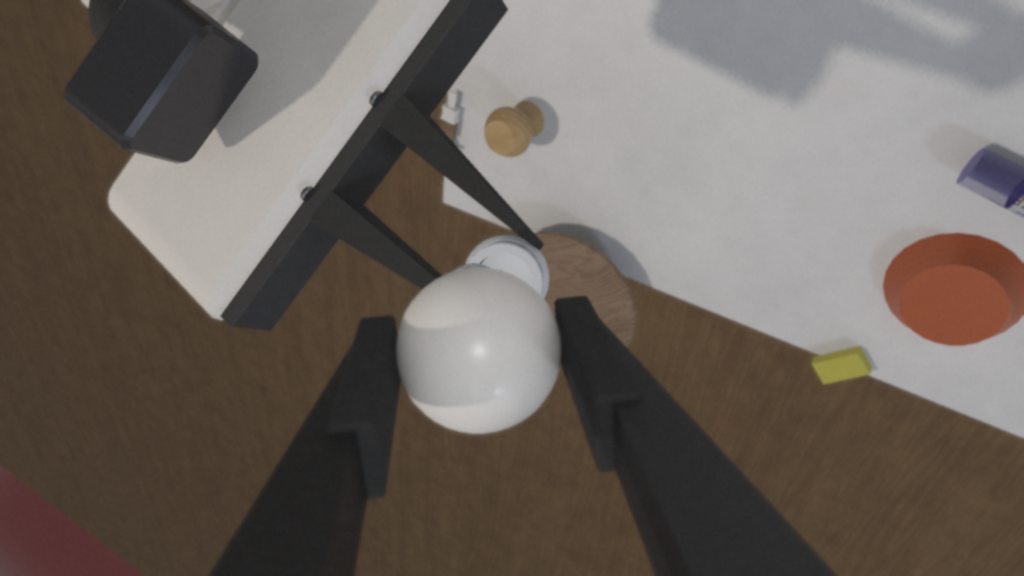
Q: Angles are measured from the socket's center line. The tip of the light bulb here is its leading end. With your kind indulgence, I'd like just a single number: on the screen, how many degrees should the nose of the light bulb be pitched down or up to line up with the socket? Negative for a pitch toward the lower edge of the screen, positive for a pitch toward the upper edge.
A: -14°
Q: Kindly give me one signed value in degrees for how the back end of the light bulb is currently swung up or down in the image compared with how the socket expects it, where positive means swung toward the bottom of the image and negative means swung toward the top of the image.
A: +14°
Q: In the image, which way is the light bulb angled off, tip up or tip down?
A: Tip up
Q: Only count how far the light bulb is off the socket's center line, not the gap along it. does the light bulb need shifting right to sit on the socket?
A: yes
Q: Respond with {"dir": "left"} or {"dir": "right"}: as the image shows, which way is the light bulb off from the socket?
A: {"dir": "left"}
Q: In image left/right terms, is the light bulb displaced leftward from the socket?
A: Yes
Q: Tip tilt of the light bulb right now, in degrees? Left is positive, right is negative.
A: +8°
